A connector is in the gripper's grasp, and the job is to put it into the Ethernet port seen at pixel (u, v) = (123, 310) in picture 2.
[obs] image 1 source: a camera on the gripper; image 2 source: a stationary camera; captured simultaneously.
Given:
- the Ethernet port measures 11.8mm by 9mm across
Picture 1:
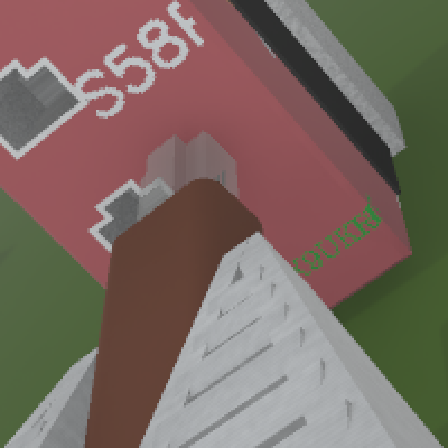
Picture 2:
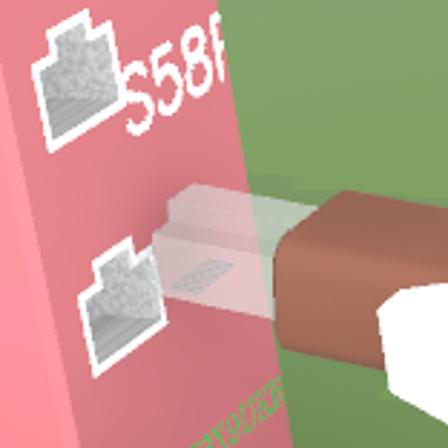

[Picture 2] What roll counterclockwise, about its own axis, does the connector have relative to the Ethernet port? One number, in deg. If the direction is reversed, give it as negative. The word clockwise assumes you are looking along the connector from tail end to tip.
0.4
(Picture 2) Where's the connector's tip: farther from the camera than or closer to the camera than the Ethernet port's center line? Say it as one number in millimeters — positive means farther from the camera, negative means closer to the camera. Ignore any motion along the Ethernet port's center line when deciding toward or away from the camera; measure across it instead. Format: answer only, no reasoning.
8.9
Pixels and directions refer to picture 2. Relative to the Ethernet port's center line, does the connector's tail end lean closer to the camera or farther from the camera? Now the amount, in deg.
Farther, 4.0°
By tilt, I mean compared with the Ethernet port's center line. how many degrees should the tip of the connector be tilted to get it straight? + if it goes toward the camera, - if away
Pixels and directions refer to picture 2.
-4.0°
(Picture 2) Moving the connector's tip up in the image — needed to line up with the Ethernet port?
No
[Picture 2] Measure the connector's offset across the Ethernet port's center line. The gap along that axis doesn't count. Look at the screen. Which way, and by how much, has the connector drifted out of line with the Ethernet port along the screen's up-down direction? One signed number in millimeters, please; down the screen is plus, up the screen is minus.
-7.1 mm
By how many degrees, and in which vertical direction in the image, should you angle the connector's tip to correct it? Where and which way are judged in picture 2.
7.1° down
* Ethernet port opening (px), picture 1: (144, 224)
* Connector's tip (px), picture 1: (188, 169)
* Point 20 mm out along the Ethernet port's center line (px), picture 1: (117, 313)
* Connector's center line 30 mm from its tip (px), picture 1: (186, 326)
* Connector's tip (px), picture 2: (181, 242)
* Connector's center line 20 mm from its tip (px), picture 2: (356, 277)
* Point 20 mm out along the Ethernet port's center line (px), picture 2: (296, 322)
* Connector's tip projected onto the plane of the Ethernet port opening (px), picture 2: (176, 241)
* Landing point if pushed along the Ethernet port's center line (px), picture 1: (188, 166)
